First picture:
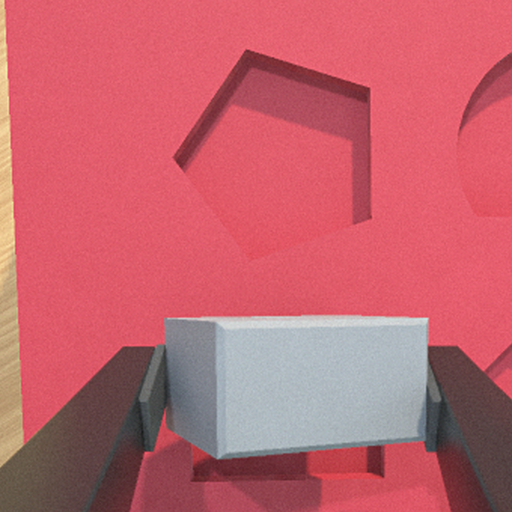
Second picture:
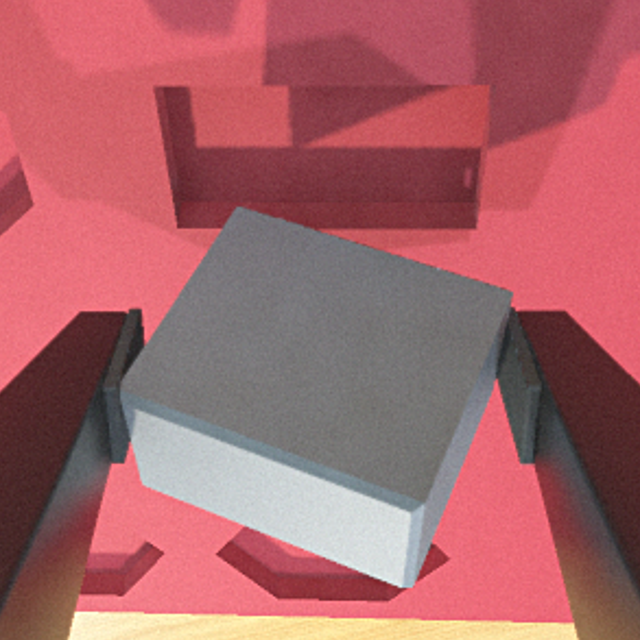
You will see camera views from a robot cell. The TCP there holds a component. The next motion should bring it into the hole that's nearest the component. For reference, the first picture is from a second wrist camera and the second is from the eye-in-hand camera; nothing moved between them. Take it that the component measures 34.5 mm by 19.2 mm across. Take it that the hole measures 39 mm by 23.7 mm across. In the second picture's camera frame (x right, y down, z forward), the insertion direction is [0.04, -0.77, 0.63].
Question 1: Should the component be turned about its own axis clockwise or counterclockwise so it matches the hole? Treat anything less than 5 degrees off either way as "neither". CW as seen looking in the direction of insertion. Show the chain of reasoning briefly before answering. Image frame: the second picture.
Across its leading end, its midline runs from (252, 255) to (497, 334)
Matched to the hole, that would run from (252, 256) to (497, 333)
So it's rolled about 1° clockwise
Answer: neither

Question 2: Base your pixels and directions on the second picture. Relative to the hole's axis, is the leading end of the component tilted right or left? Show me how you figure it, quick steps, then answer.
Leading end at (371, 293)
30 mm back along its center line: (268, 490)
If it were straight, that would be at (372, 508)
The difference has a component of 103.9 px left
At about 9.32 px/mm, that's 103.9 / 9.32 = 11.1 mm
Its back end leans asin(11.1 / 30) = 22° that way, so its leading end points right
Answer: Right

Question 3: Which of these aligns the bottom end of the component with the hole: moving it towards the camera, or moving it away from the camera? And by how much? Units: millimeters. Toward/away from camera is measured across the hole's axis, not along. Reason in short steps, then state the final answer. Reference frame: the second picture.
Leading end at (371, 293), hole at (324, 162)
Gap along the axis ≈ 10.9 mm
Pushed straight in, it lands at (370, 229)
Its miss has a component of 67.0 px away from the camera
Scale that way ≈ 5.65 px/mm
Offset = 67.0 / 5.65 = 11.9 mm
Answer: Towards, 11.9 mm

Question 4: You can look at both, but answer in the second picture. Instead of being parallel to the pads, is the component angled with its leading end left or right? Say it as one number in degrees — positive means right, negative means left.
23
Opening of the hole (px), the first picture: (286, 421)
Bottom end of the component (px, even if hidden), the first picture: (255, 368)
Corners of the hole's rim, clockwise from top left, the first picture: (187, 364), (384, 360), (384, 478), (190, 482)
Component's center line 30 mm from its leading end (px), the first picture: (328, 384)
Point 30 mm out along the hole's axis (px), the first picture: (291, 453)
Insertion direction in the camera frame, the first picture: [0.00, -0.07, 1.00]
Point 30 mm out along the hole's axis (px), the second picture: (318, 358)
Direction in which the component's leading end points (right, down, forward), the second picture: [0.41, -0.72, 0.56]
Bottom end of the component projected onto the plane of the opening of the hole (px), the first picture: (256, 363)

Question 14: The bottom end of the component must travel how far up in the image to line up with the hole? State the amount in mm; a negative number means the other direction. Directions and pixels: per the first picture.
-11.8

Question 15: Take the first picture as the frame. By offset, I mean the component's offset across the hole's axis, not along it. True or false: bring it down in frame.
True
